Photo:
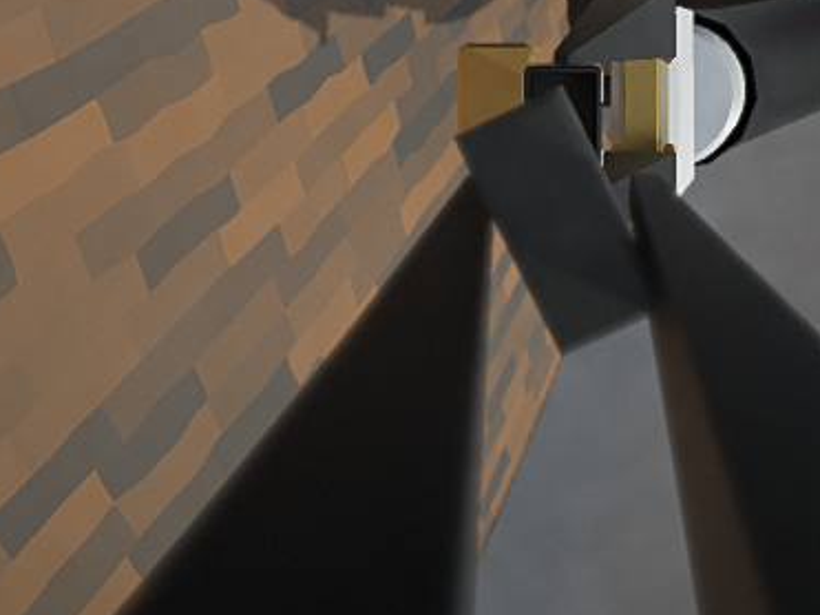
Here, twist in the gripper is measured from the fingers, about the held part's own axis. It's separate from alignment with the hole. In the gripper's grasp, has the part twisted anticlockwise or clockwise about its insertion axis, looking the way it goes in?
Anticlockwise
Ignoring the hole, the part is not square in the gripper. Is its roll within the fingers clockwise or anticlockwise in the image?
Anticlockwise
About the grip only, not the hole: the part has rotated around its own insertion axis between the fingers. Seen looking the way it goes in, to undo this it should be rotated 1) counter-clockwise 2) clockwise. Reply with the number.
2
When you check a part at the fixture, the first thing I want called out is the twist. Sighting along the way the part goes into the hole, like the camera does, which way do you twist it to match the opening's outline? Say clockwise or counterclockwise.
clockwise
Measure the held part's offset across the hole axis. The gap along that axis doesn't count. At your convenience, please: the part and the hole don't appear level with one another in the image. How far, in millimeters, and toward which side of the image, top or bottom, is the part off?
Toward the bottom, 2.1 mm
